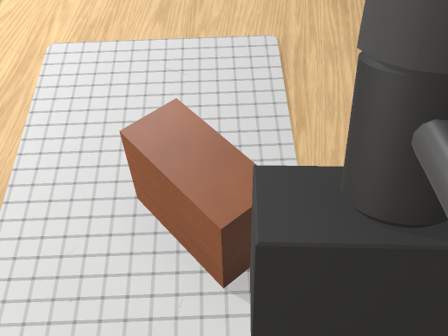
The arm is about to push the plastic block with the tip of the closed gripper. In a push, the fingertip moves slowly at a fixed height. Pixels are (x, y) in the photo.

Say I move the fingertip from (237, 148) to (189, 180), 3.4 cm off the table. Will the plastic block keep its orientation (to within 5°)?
No.
